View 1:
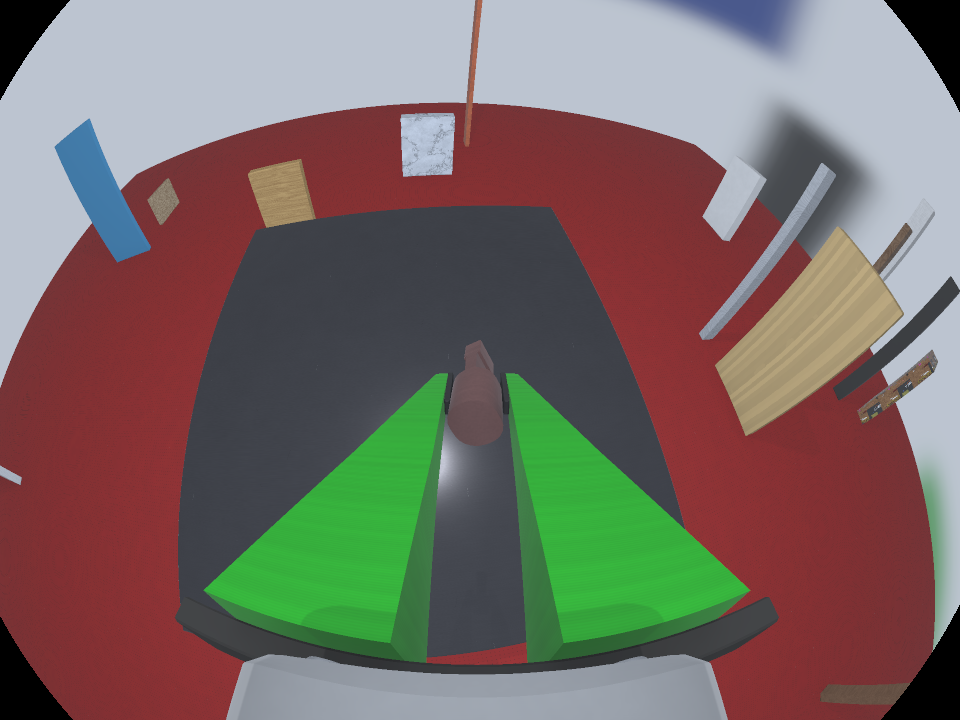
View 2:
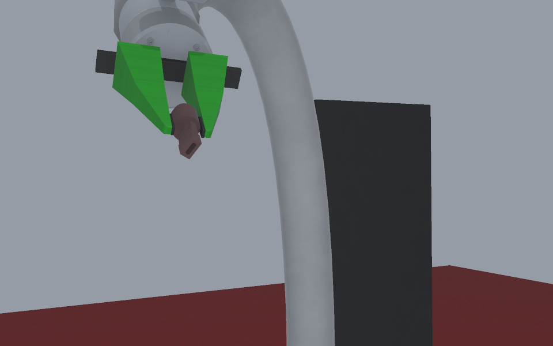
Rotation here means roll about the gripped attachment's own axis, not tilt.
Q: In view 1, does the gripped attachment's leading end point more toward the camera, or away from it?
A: Away
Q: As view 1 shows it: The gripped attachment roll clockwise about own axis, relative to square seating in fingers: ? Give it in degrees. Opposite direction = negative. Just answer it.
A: -26
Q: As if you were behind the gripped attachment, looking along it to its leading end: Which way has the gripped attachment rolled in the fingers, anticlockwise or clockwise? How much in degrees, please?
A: 26° anticlockwise
